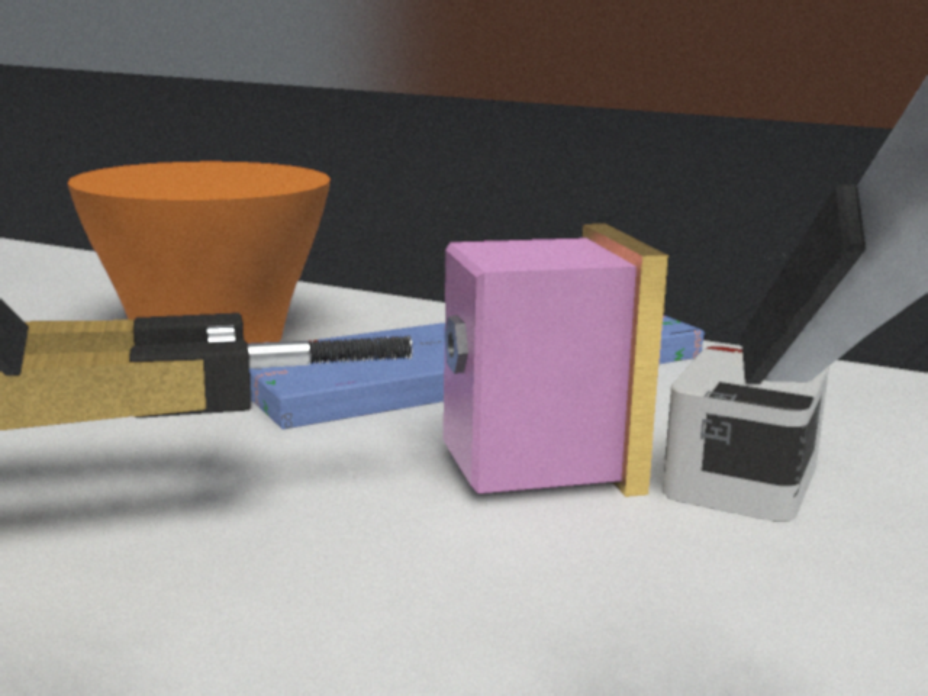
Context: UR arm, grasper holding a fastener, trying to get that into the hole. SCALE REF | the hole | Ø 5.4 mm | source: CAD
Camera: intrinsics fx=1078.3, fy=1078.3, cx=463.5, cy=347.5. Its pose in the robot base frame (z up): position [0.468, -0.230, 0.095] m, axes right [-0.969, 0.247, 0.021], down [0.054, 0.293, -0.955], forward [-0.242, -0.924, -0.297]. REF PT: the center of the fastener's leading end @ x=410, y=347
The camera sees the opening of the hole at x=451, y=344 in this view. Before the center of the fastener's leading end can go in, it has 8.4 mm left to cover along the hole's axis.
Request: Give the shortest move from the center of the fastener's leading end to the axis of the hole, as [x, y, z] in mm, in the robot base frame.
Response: [0.0, 0.0, 0.0]
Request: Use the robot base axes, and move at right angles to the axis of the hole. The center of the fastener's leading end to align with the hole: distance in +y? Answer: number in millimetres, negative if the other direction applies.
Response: 0.0
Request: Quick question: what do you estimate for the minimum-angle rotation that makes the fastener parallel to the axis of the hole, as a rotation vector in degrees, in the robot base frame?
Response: [0, 0, 0]
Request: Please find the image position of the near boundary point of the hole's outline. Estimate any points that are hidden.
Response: x=454, y=344
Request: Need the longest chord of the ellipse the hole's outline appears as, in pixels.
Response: 26 px
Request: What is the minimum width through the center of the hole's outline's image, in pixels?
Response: 6 px
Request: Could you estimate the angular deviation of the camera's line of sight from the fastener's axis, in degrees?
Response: 79 deg
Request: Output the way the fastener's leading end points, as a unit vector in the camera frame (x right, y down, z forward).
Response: [0.97, -0.05, 0.24]
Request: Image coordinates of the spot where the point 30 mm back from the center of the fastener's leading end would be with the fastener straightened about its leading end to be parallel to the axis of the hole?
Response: x=258, y=355
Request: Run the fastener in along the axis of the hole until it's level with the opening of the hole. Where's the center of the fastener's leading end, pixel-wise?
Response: x=450, y=344
